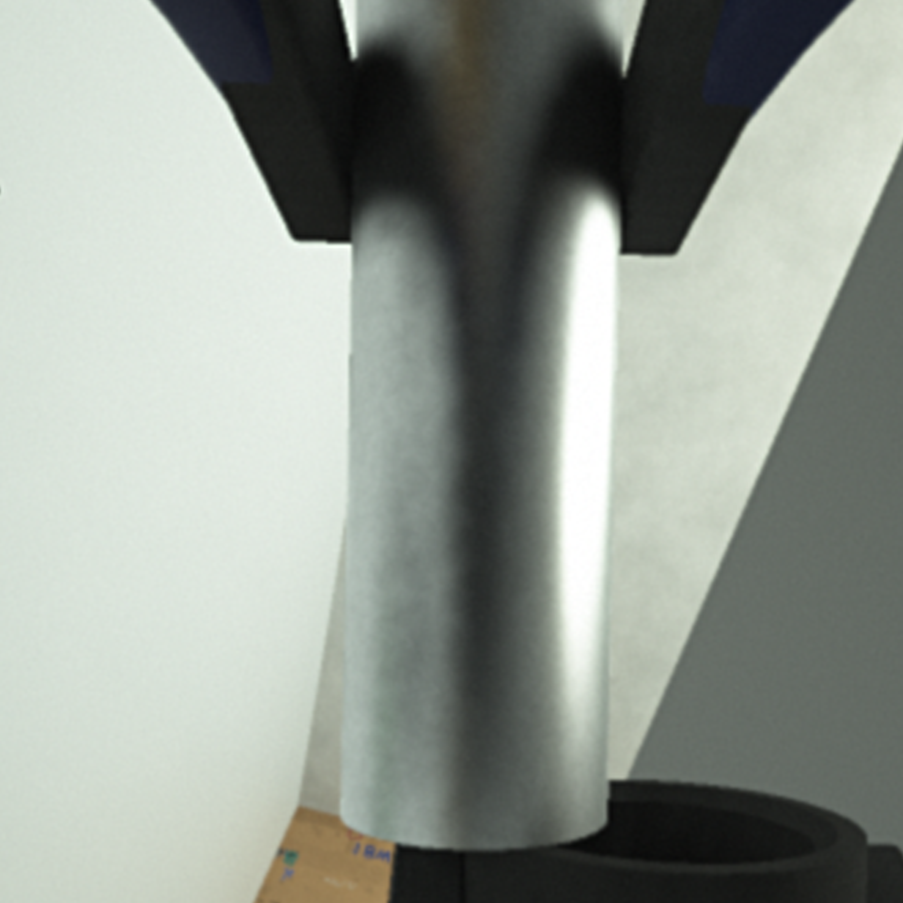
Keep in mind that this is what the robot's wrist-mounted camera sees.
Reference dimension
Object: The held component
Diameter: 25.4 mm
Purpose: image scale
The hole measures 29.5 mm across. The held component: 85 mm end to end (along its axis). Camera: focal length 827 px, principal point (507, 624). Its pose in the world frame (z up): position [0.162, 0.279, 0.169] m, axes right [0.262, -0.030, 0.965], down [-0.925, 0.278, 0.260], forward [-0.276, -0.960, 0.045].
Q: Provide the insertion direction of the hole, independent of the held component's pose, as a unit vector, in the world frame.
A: [-0.93, 0.28, 0.24]
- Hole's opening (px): (658, 815)
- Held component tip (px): (474, 812)
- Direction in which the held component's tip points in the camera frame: [-0.02, 1.00, 0.01]
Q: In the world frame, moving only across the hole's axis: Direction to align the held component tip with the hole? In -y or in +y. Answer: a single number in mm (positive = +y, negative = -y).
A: -2.0
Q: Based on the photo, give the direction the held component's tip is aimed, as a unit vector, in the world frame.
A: [-0.93, 0.27, 0.24]
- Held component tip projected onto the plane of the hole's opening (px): (474, 815)
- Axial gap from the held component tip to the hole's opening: 0.3 mm
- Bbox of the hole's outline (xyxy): [509, 785, 818, 857]
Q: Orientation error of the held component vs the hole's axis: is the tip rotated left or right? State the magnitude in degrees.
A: 0 deg
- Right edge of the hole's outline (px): (811, 821)
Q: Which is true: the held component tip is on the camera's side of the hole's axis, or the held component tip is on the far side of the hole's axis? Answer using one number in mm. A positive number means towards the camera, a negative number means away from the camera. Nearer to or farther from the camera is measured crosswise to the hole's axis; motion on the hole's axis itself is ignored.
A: 3.0
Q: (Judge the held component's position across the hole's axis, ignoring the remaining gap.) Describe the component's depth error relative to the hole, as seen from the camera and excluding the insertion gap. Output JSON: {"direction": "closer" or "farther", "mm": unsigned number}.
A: {"direction": "closer", "mm": 3.0}
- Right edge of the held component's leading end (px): (606, 817)
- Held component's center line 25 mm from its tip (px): (479, 553)
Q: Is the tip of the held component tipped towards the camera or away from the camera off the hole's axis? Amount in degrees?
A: 1 deg away
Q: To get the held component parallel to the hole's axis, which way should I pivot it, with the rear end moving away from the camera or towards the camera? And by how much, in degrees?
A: 1 deg away
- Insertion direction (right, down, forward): [-0.02, 1.00, 0.00]
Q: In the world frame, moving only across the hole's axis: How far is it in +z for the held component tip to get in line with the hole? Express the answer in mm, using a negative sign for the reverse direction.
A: 17.6
